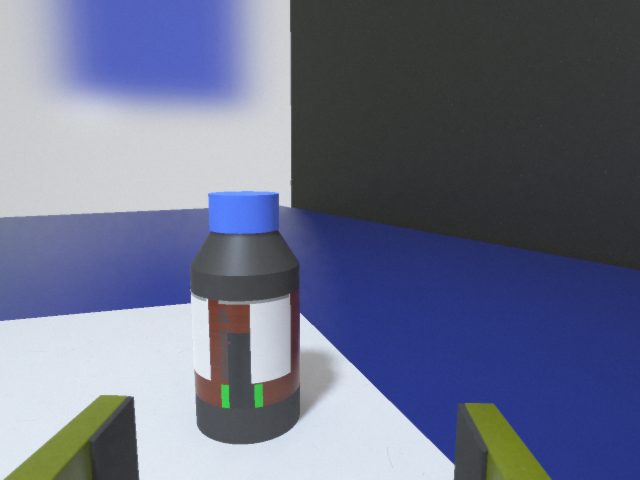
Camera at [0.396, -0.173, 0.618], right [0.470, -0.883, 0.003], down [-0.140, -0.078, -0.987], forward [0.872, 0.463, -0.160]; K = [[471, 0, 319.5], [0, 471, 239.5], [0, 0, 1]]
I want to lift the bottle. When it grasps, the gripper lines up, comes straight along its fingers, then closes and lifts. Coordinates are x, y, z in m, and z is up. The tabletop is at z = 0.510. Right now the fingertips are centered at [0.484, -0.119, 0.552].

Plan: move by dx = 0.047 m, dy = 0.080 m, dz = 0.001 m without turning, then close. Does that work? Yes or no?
No

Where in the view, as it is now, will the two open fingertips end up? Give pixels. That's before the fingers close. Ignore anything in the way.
[92, 323] and [277, 326]

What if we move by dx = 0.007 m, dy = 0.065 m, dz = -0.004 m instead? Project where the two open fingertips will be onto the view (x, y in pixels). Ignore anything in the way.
[12, 383] and [248, 388]

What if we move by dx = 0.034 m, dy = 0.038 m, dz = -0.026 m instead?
[143, 428] and [360, 433]

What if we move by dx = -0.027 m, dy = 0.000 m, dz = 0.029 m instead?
[7, 366] and [429, 375]
